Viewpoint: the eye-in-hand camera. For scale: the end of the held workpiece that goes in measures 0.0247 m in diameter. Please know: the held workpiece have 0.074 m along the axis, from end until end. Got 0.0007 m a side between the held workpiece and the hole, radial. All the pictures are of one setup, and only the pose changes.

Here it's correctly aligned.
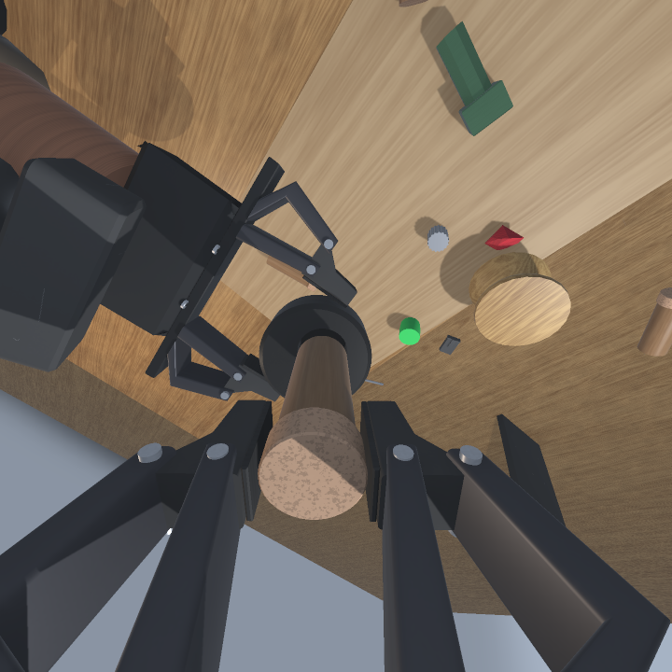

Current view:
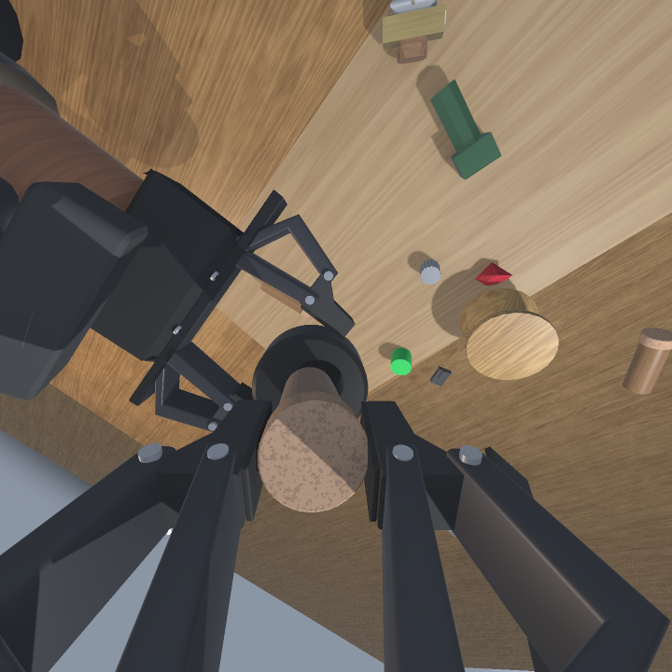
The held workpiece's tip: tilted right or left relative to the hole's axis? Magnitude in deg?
left, 3°
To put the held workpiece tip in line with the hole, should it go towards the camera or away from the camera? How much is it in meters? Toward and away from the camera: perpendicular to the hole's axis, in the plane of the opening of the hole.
towards, 0.0030 m
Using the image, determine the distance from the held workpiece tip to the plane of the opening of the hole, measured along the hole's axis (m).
0.0030 m
